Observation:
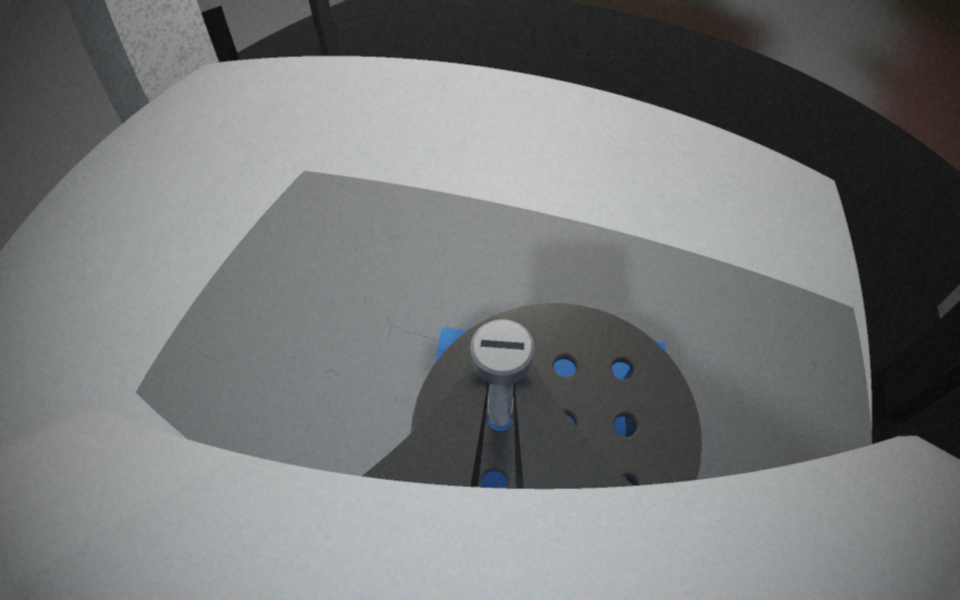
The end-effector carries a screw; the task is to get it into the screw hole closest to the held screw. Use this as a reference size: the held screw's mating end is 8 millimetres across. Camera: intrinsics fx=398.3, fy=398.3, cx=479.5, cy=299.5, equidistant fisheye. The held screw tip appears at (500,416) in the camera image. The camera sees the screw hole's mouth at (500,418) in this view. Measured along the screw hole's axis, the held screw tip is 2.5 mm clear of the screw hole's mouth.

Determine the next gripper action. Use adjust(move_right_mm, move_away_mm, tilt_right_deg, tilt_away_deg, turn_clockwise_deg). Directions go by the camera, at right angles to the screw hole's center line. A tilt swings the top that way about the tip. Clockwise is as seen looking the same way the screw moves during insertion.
adjust(0.1, -0.1, -1, 0, 0)
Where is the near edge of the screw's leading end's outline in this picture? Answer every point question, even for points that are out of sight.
(500,426)
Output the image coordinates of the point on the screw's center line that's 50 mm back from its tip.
(502,350)
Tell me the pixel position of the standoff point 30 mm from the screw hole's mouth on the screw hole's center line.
(500,386)
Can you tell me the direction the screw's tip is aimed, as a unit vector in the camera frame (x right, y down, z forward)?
[0.03, 0.58, 0.82]
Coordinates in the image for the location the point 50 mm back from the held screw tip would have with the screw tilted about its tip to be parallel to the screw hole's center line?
(499,350)
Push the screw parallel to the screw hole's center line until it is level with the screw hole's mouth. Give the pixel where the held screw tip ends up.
(500,418)
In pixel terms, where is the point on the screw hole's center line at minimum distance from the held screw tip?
(500,416)
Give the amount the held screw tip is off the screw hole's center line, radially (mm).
0.1 mm
